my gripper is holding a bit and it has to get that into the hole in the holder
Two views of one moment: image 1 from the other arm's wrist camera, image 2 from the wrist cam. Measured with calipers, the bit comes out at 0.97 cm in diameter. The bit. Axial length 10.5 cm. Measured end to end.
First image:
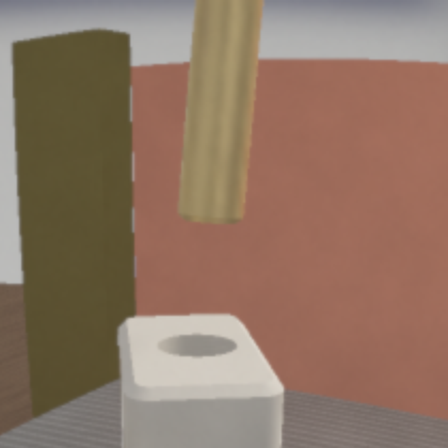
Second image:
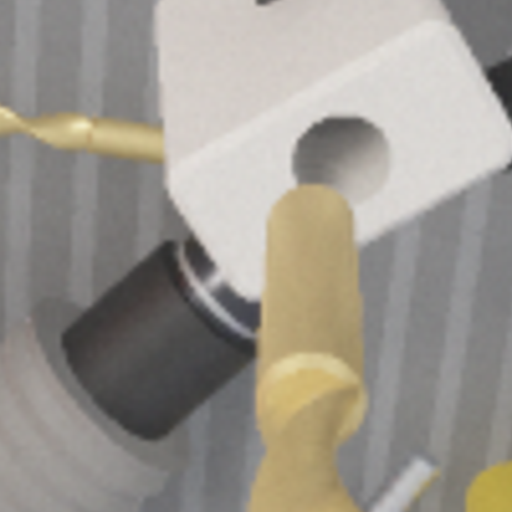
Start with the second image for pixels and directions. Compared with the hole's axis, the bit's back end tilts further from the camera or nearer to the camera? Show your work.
Leading end at (311, 223)
50 mm back along its center line: (310, 421)
If it were straight, that would be at (365, 442)
The difference has a component of 33.6 px nearer to the camera
At about 10.11 px/mm, that's 33.6 / 10.11 = 3.3 mm
Its back end leans asin(3.3 / 50) = 4° that way, so its leading end points further from the camera
=> nearer

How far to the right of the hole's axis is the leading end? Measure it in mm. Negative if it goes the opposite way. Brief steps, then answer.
Leading end at (311, 223), hole at (342, 161)
Gap along the axis ≈ 18.1 mm
Pushed straight in, it lands at (296, 165)
Its miss has a component of 44.5 px to the left
Scale that way ≈ 8.51 px/mm
Offset = 44.5 / 8.51 = 5.2 mm
=> -5.2

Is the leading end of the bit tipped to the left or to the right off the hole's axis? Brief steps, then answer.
Leading end at (311, 223)
50 mm back along its center line: (310, 421)
If it were straight, that would be at (365, 442)
The difference has a component of 47.2 px to the left
At about 11.6 px/mm, that's 47.2 / 11.6 = 4.1 mm
Its back end leans asin(4.1 / 50) = 5° that way, so its leading end points to the right
=> right
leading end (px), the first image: (209, 221)
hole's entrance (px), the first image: (197, 345)
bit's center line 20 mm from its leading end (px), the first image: (221, 91)
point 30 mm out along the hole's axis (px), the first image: (197, 144)
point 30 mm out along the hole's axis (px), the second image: (373, 262)
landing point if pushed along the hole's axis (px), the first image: (209, 336)

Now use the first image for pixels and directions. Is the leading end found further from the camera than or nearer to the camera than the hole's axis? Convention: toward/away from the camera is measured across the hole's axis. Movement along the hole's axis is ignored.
further

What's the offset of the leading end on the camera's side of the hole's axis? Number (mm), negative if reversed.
-5.0
